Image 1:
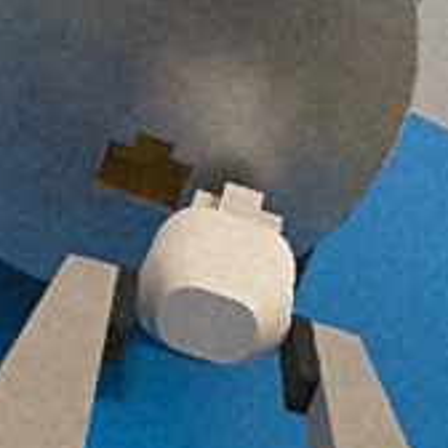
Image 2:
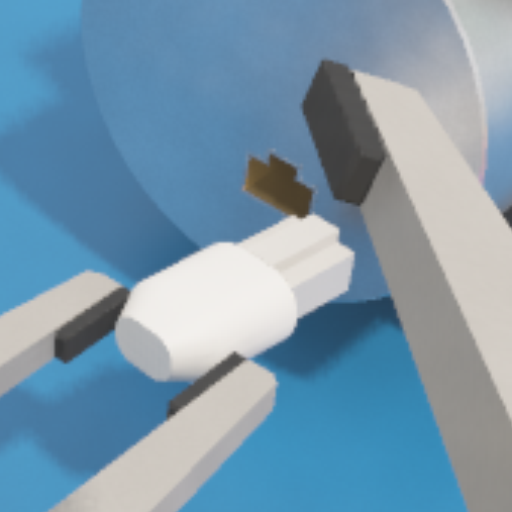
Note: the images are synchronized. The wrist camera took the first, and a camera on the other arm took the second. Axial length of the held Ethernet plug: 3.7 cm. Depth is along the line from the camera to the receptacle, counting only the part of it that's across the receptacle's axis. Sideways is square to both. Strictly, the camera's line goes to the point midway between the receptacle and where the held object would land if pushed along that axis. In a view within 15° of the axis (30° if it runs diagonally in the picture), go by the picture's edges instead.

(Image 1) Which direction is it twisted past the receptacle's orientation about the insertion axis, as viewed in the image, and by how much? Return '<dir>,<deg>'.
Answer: counterclockwise,2.9
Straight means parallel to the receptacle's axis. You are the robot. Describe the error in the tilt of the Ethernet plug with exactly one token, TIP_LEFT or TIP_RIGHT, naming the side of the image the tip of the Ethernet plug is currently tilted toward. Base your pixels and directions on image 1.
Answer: TIP_RIGHT
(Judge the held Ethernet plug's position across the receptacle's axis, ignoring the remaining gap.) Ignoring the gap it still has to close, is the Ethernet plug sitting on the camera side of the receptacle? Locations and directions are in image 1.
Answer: No
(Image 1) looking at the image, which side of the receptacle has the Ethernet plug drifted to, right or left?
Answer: right
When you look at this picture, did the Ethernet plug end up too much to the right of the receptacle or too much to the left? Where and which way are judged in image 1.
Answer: right
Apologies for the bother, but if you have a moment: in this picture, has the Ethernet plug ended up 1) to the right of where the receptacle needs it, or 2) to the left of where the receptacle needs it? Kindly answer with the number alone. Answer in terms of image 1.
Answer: 1
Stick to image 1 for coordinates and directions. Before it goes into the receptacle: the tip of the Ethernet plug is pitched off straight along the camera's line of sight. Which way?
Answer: Away from the lens
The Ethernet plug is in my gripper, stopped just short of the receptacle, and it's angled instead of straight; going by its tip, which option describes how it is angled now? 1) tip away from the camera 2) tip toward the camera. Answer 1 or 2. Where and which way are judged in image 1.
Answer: 1
